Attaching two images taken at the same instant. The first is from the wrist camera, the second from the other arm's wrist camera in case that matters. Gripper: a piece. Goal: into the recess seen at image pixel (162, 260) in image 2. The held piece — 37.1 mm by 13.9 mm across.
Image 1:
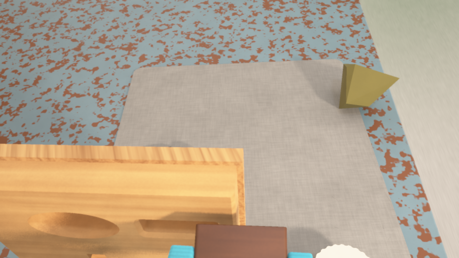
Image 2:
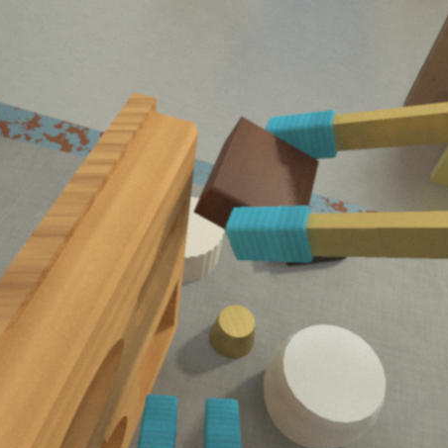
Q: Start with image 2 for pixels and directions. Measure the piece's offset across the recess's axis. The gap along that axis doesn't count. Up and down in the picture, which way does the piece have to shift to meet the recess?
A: Down
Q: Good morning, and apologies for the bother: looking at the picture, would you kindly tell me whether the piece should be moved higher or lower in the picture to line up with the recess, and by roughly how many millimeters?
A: Lower, by 35 mm
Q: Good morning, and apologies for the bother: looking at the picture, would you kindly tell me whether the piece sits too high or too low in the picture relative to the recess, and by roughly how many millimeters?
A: Too high, by 35 mm
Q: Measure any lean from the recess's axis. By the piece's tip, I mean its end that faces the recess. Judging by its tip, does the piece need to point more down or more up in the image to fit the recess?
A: down
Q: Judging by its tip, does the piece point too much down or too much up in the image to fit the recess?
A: up
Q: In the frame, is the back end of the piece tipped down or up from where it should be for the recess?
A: down
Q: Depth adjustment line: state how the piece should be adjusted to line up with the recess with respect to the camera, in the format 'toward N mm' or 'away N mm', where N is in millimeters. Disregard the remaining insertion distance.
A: toward 6 mm
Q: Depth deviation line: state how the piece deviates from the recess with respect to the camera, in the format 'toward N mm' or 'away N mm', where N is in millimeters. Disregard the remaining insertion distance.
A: away 6 mm
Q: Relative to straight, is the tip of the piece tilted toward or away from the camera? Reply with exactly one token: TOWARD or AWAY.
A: TOWARD
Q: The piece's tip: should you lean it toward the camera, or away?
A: away
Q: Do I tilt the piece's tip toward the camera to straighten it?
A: No.
